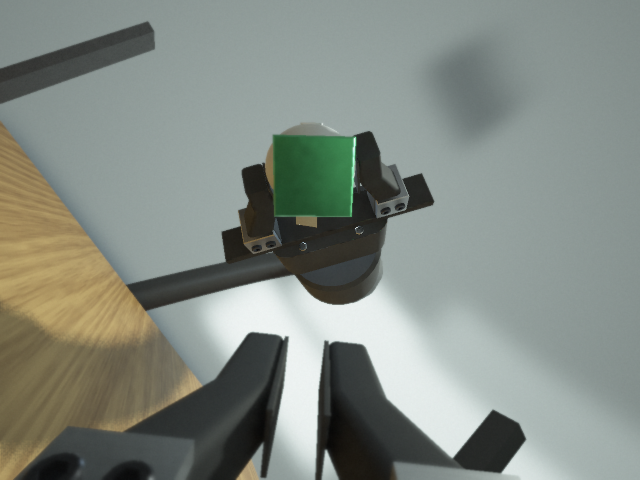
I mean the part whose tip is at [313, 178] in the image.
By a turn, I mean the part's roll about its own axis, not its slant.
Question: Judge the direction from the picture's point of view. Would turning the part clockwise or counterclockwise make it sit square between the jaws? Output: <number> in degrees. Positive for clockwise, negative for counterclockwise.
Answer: -17
